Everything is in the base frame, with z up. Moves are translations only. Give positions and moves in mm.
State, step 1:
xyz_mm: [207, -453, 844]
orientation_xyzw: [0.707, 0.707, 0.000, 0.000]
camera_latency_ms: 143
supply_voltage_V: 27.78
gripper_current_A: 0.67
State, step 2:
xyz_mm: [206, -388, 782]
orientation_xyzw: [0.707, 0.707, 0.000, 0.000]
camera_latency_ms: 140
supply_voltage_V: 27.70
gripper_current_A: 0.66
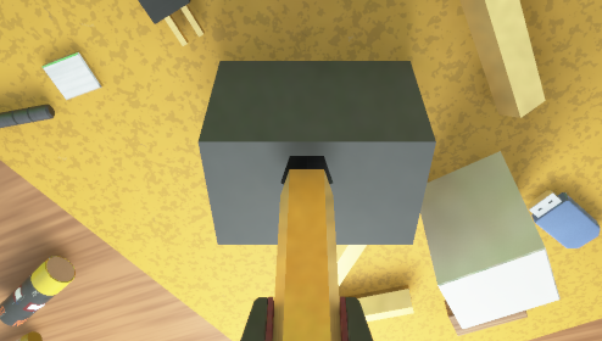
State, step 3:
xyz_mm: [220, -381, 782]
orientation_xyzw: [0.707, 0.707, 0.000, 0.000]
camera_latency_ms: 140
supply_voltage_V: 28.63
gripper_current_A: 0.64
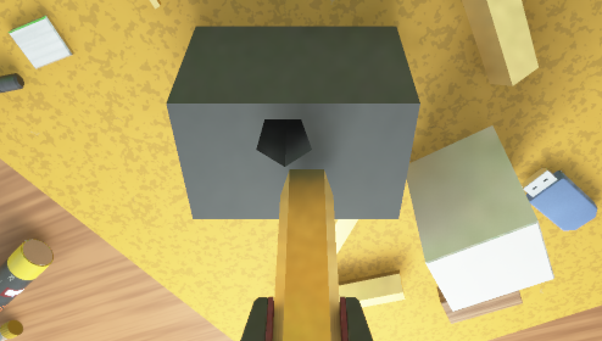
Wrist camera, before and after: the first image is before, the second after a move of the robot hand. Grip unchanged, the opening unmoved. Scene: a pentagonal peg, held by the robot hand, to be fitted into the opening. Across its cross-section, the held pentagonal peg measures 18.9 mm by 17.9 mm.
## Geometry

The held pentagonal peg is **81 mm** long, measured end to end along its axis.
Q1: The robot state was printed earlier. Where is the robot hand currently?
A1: [220, -381, 782]

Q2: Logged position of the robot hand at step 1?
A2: [207, -453, 844]

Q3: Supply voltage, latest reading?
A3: 28.63 V
